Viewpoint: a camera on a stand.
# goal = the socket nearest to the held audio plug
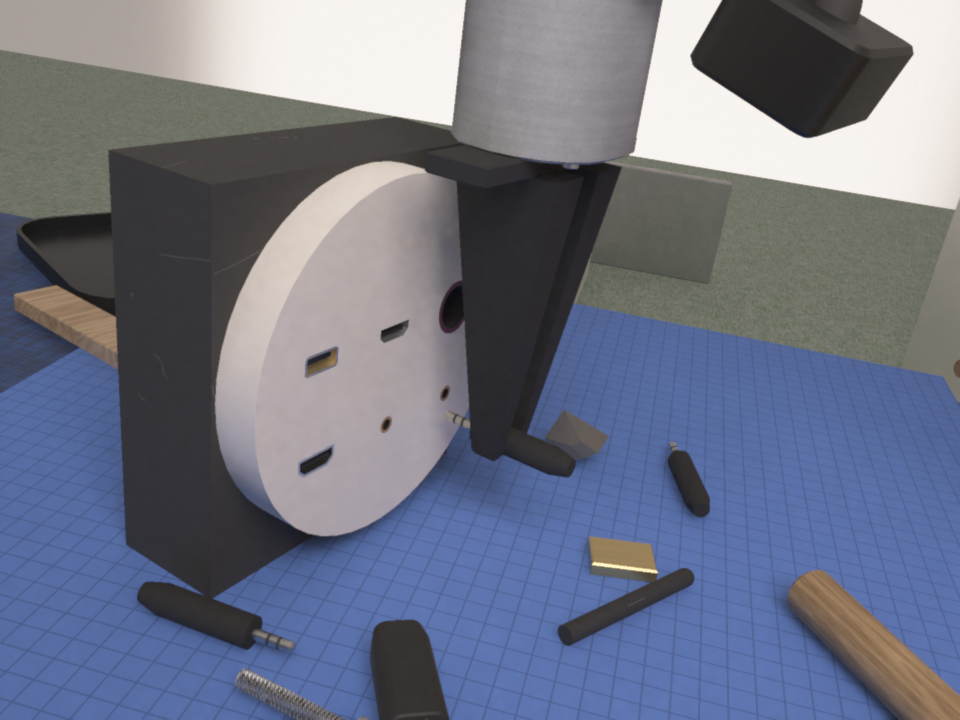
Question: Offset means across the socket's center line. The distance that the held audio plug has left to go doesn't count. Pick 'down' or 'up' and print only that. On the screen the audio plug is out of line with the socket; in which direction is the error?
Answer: down
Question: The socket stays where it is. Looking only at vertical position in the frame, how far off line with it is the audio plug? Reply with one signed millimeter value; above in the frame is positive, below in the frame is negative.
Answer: -7.1 mm
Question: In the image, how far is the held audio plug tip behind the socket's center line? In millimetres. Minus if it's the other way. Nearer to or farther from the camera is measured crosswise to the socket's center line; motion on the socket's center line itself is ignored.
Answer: -1.8
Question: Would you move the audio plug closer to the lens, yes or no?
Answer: No
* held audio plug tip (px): x=446, y=414
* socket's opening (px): x=444, y=393
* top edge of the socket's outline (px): x=447, y=388
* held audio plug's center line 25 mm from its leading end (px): x=502, y=438
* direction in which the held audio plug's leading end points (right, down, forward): [-0.82, -0.32, 0.46]
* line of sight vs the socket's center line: 61.1°
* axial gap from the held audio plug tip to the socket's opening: 5.1 mm
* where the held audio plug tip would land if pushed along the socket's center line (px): x=435, y=409
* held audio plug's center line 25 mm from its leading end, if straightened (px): x=502, y=438
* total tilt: 0.0°
